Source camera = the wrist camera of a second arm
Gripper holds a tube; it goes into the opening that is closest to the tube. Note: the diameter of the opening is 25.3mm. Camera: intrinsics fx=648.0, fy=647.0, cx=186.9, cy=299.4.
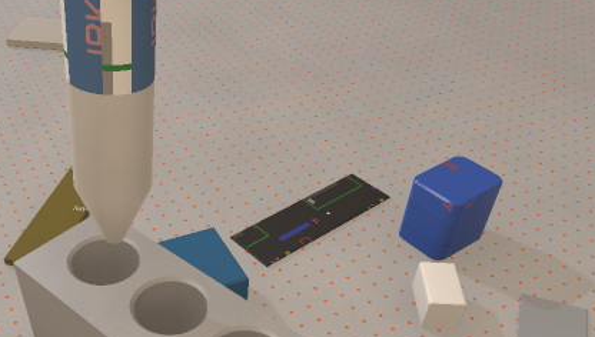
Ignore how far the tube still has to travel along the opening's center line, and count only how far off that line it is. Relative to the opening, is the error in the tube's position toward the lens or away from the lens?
Toward the lens
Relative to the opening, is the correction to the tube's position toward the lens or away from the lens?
Away from the lens
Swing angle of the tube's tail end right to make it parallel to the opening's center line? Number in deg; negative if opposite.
-5
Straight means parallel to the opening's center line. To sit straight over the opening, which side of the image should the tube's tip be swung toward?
Right
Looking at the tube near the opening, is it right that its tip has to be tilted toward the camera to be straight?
No
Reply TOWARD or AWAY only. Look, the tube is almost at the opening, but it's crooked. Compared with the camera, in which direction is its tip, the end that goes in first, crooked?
TOWARD
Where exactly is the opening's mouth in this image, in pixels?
(104, 258)
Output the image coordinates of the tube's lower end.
(114, 238)
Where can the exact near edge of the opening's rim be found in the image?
(107, 282)
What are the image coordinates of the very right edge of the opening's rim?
(139, 254)
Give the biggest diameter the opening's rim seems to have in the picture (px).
70 px
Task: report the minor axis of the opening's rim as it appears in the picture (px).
46 px
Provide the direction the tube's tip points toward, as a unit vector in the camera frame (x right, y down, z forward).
[-0.06, 0.73, 0.68]
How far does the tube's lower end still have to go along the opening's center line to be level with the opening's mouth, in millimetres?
16.3 mm
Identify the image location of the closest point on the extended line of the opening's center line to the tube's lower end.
(99, 224)
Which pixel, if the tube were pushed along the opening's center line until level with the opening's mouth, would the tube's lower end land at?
(118, 273)
